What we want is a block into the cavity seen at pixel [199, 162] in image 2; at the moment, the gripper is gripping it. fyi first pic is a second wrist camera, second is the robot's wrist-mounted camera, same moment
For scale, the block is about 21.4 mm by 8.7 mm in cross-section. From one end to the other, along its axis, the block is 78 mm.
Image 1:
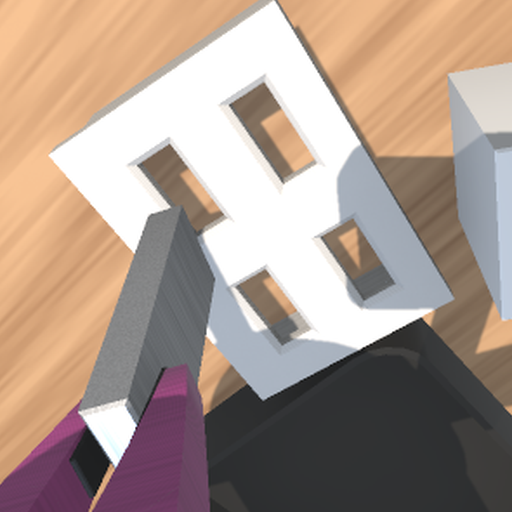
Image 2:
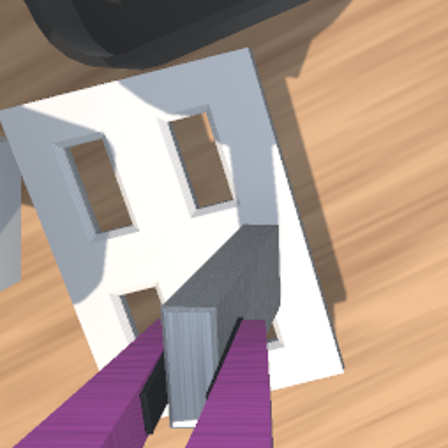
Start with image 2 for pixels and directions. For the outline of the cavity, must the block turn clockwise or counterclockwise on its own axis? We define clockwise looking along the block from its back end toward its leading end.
Counterclockwise

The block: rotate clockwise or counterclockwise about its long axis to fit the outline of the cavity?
Counterclockwise

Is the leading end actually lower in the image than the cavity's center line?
Yes
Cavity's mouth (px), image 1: [274, 311]
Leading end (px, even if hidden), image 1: [183, 246]
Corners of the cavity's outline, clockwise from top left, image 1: [234, 290], [265, 272], [311, 332], [282, 349]
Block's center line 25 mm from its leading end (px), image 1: [170, 296]
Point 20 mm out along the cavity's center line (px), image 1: [272, 353]
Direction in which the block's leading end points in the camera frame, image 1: [-0.07, -0.59, 0.81]
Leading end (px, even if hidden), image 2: [263, 264]
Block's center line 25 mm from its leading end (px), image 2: [246, 288]
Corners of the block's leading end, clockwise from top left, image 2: [247, 226], [275, 227], [278, 301], [250, 301]
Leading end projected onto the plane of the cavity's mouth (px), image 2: [263, 263]
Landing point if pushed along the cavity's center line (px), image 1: [183, 244]
